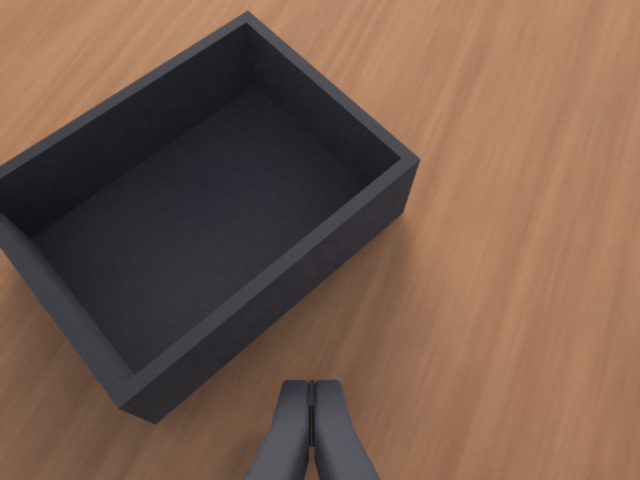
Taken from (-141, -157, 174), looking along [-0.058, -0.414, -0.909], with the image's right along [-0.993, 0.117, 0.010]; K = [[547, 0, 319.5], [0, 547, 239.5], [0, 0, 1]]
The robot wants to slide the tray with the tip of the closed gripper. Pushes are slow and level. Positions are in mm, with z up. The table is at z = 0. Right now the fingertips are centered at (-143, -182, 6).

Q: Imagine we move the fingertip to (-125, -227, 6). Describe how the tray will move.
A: It slides along with almost no turn.
